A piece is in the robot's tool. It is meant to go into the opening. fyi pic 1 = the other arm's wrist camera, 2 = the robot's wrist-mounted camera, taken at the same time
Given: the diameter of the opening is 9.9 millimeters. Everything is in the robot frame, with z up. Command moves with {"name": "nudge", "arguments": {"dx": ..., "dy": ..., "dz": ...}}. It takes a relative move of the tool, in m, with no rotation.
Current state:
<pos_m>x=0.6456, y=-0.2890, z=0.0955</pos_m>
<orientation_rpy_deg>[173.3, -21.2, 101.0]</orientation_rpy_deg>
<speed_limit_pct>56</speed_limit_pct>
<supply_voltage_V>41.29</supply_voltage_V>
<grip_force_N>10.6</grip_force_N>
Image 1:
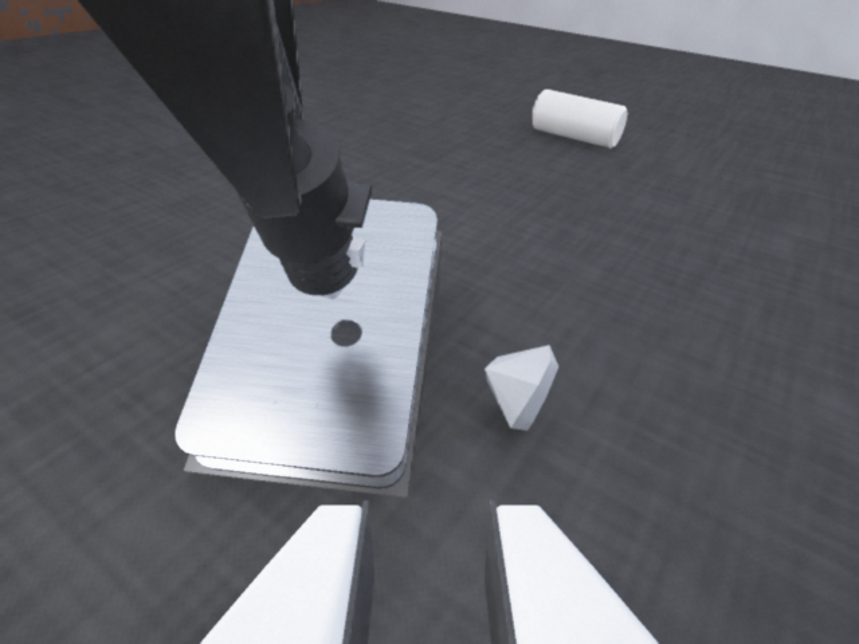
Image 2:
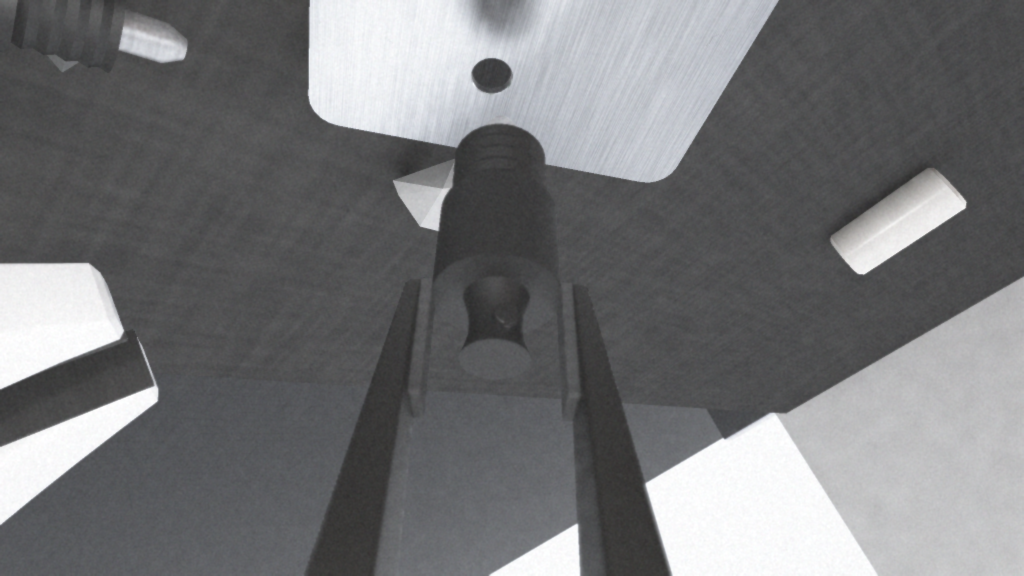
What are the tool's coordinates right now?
x=0.6456, y=-0.2890, z=0.0955
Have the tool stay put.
{"name": "nudge", "arguments": {"dx": 0.0000, "dy": 0.0000, "dz": 0.0000}}
